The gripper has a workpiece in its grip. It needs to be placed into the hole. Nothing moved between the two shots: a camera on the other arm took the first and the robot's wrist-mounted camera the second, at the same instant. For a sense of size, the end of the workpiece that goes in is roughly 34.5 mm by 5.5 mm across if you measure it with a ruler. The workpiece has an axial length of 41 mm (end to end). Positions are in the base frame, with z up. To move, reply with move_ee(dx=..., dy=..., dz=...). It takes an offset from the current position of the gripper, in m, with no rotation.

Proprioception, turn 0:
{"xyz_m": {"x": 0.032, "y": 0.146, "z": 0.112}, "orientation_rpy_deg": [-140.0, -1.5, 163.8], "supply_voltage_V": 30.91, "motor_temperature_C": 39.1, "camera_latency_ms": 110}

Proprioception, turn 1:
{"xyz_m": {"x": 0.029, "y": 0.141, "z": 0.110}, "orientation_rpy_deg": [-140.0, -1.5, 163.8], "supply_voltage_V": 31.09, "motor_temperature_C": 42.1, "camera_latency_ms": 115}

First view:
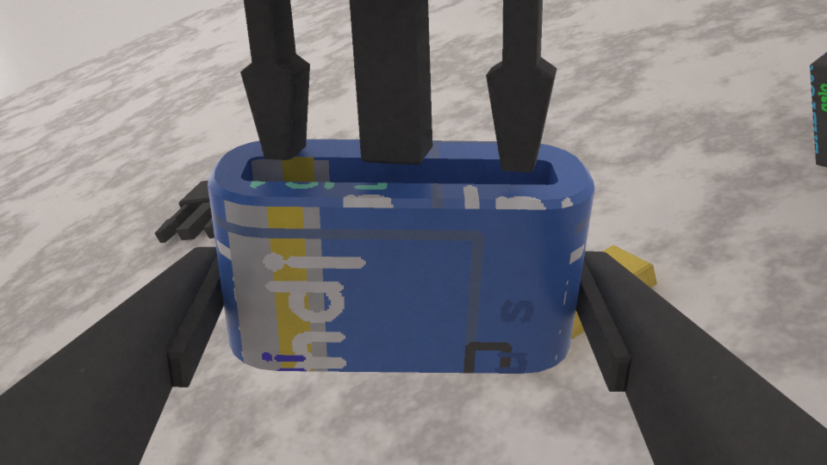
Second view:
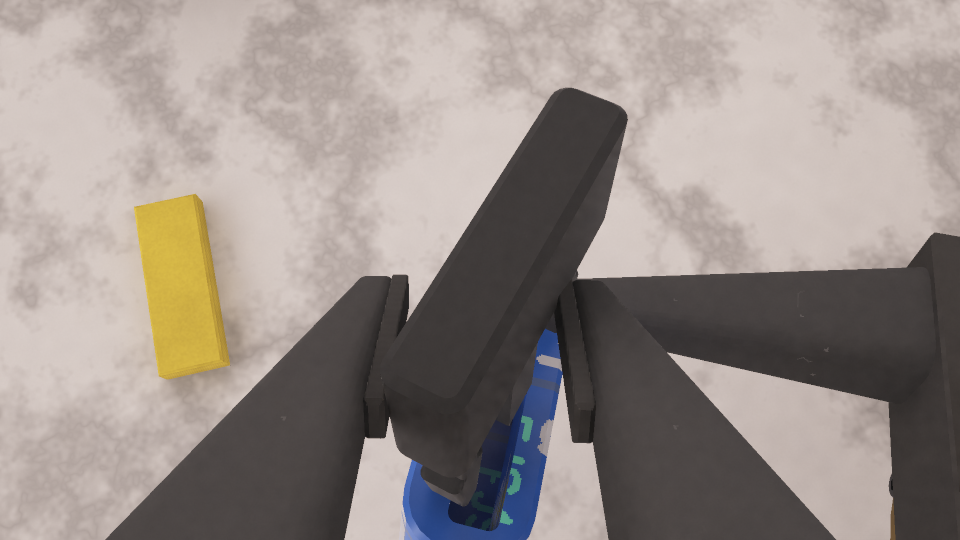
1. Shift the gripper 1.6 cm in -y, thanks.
move_ee(dx=0.000, dy=-0.016, dz=0.000)

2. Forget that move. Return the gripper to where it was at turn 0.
move_ee(dx=0.003, dy=0.005, dz=0.002)

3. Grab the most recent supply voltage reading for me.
31.09 V
